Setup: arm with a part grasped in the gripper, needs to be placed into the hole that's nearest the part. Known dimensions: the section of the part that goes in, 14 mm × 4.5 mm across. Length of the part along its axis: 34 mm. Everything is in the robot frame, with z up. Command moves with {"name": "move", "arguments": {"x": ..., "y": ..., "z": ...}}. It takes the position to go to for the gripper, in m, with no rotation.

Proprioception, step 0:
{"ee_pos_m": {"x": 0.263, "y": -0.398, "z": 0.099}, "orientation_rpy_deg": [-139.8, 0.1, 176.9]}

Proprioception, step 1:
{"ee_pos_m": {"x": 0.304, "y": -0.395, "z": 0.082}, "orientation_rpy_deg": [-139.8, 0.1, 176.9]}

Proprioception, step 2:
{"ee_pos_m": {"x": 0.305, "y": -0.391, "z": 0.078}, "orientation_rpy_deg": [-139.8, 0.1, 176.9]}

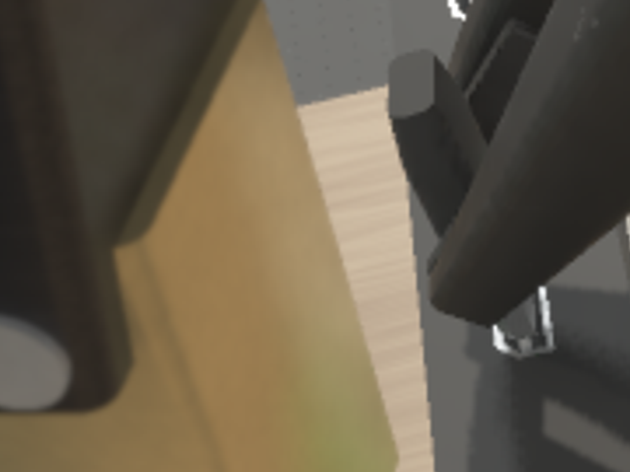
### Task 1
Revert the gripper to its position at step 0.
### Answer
{"name": "move", "arguments": {"x": 0.263, "y": -0.398, "z": 0.099}}
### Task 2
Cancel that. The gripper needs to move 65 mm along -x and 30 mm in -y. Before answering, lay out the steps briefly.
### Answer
Now at {"x": 0.305, "y": -0.391, "z": 0.078}
Move by {"x": -0.065, "y": -0.030, "z": 0.000}
x: 0.305 - 0.065 = 0.240
y: -0.391 - 0.030 = -0.421
z: 0.078 + 0.000 = 0.078
Answer: {"name": "move", "arguments": {"x": 0.240, "y": -0.421, "z": 0.078}}
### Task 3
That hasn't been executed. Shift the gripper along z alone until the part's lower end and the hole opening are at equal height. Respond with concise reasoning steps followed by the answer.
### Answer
Now at {"x": 0.305, "y": -0.391, "z": 0.078}
Move by {"x": 0.000, "y": 0.000, "z": -0.001}
x: 0.305 + 0.000 = 0.305
y: -0.391 + 0.000 = -0.391
z: 0.078 - 0.001 = 0.077
Answer: {"name": "move", "arguments": {"x": 0.305, "y": -0.391, "z": 0.077}}
